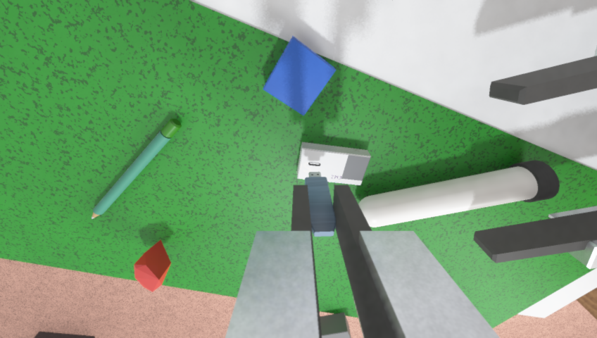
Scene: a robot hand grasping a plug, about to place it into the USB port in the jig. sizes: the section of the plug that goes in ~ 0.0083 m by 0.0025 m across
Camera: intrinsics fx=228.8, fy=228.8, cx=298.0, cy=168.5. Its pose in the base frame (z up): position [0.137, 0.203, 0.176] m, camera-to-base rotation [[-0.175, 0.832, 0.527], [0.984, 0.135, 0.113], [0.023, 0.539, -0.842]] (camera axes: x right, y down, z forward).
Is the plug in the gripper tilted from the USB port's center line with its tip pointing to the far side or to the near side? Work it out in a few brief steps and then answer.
If it were straight, the plug would be seen about 34° from end-on
It's seen about 39° from end-on
Its back end leans 39 - 34 = 5° to the far side, so its tip points to the near side
So: near side
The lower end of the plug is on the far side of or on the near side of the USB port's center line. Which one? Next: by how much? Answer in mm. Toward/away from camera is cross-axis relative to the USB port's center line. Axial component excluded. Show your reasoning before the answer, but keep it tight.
Tip at (314, 172), USB port at (314, 164)
Gap along the axis ≈ 7.6 mm
Pushed straight in, it lands at (313, 166)
Its miss has a component of 2.6 px to the far side
Scale that way ≈ 1.24 px/mm
Offset = 2.6 / 1.24 = 2.1 mm
So: far side, 2.1 mm
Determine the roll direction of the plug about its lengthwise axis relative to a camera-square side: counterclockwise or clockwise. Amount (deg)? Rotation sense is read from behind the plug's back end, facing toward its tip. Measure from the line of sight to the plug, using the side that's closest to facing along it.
clockwise, 9°
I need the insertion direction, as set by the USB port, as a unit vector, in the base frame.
[0.00, 0.00, -1.00]
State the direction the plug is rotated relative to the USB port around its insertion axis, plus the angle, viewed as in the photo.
counterclockwise, 8°
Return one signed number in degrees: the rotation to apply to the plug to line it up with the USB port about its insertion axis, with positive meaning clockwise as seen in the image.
8
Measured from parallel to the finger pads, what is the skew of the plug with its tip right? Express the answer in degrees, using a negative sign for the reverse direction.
-2
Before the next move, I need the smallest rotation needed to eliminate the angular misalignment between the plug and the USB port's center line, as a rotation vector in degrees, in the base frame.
[2, -4, 0]
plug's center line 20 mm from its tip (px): (317, 193)
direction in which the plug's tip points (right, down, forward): [-0.04, -0.60, 0.80]
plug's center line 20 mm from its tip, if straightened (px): (317, 191)
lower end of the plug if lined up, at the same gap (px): (315, 170)
